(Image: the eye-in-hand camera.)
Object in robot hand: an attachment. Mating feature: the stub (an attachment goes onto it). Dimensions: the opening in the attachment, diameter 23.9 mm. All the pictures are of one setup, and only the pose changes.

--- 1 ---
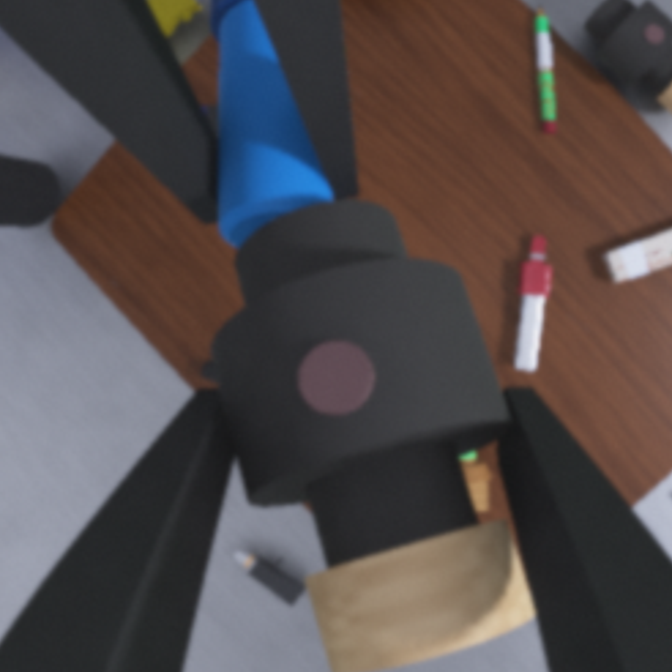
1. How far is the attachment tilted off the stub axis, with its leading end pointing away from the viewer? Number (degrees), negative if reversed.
1

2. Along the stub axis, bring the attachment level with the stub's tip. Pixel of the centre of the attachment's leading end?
[314, 231]

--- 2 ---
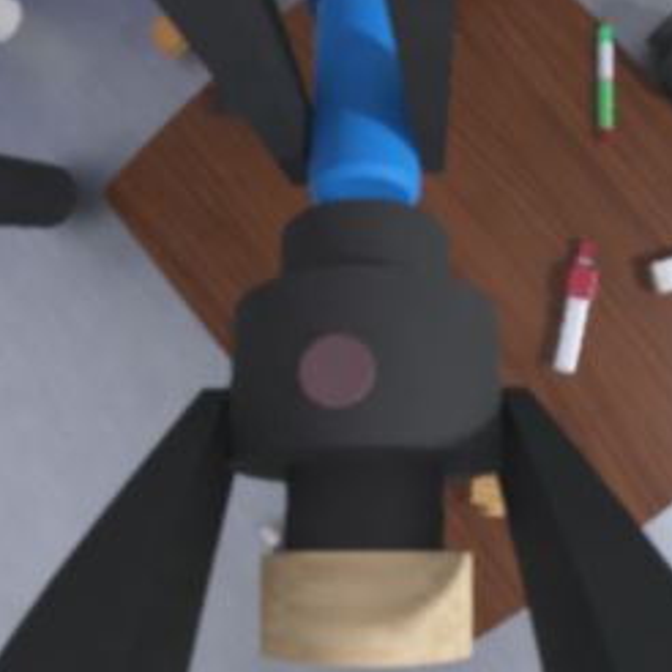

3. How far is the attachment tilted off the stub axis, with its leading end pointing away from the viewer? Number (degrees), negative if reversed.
0

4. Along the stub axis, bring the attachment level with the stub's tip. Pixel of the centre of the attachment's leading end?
[364, 190]

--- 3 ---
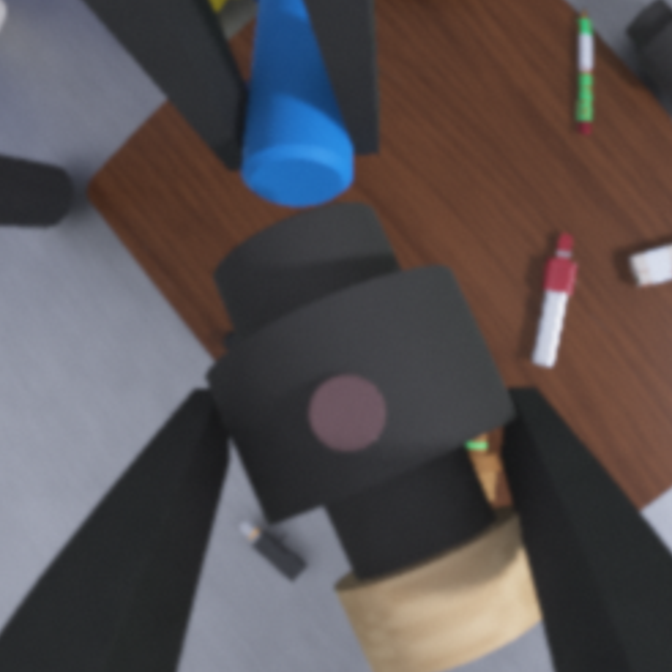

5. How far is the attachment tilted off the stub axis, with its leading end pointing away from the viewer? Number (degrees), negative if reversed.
-7

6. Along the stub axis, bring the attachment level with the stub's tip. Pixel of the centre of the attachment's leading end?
[297, 166]

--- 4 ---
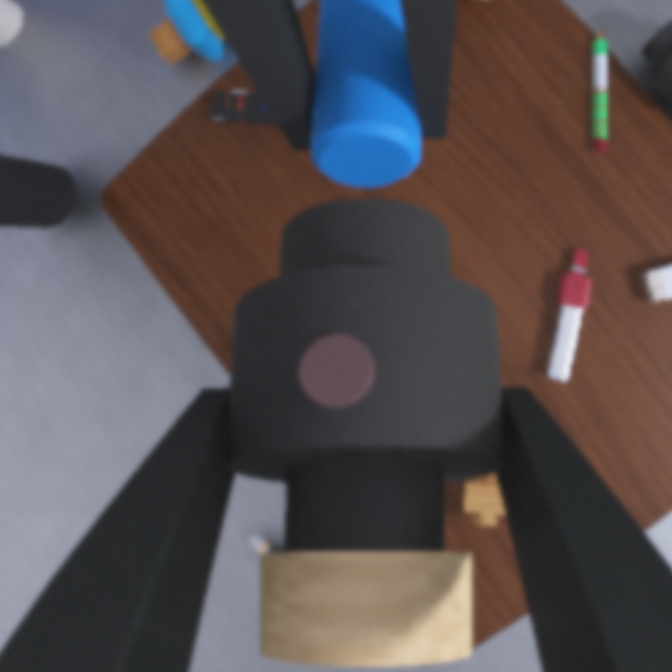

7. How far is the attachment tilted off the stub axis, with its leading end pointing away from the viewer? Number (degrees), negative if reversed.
-2

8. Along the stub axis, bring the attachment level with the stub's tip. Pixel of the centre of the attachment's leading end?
[365, 162]

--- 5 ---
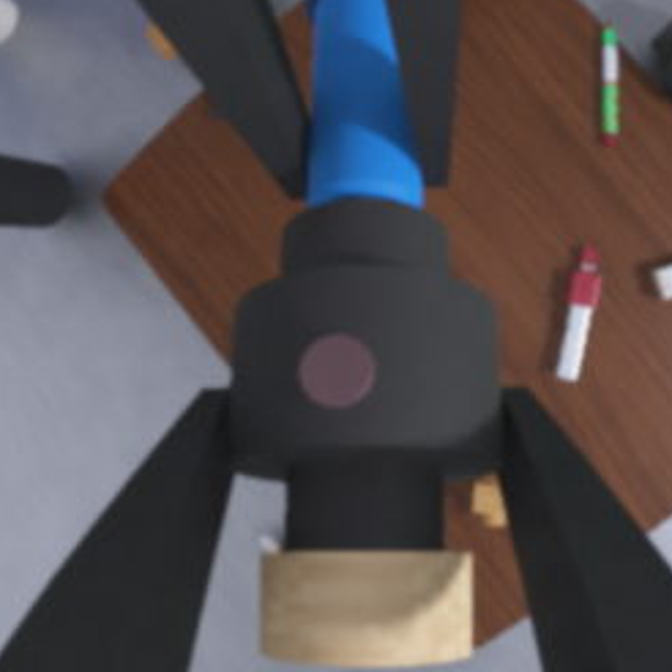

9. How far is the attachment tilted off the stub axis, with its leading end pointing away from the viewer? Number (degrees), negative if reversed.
0

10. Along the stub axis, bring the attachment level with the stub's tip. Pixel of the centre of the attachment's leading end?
[364, 216]

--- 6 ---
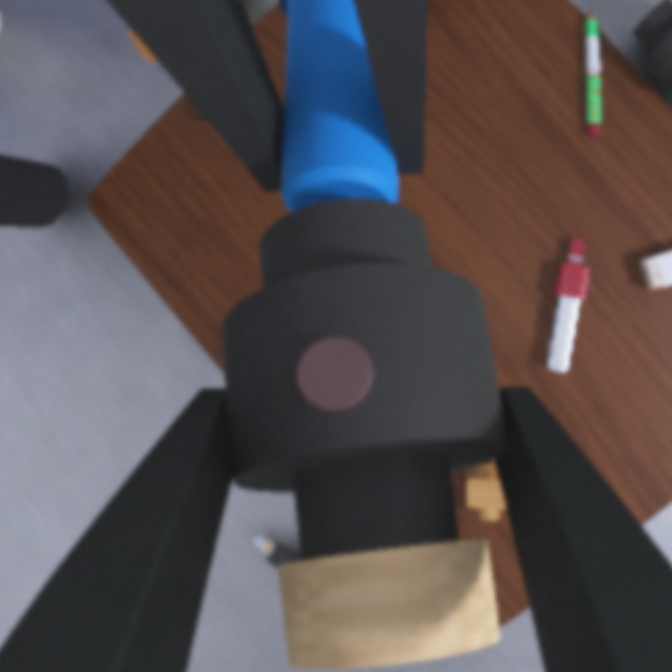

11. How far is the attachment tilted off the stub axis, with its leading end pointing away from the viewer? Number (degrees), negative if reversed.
0

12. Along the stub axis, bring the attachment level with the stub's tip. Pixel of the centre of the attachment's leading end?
[341, 210]

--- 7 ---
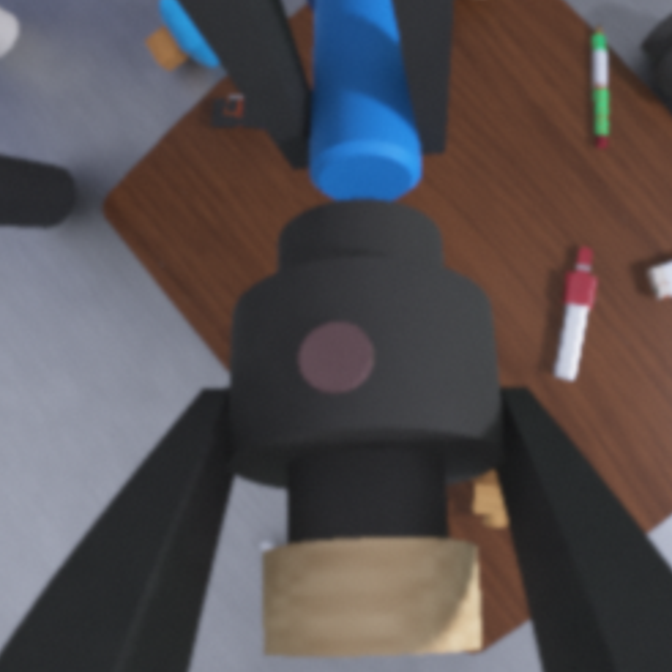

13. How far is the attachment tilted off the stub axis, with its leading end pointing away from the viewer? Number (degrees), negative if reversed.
3

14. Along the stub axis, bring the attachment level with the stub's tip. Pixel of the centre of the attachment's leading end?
[358, 186]

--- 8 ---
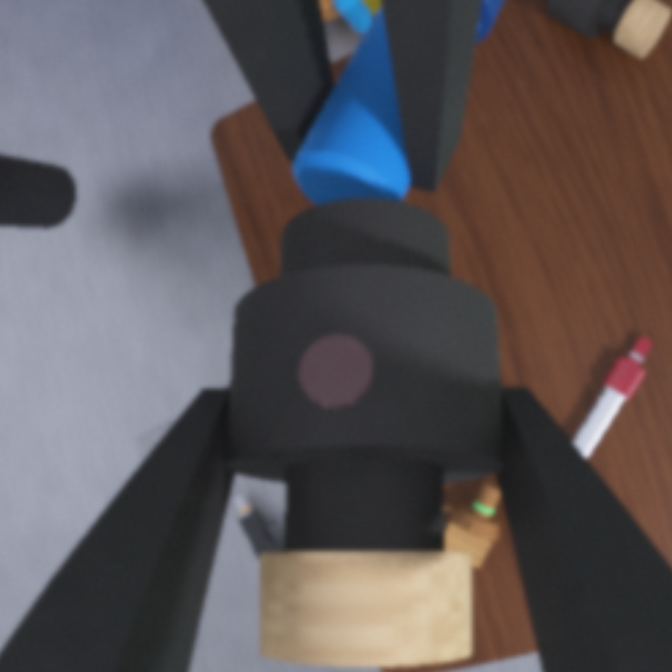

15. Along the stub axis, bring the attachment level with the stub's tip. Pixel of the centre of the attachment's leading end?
[377, 211]
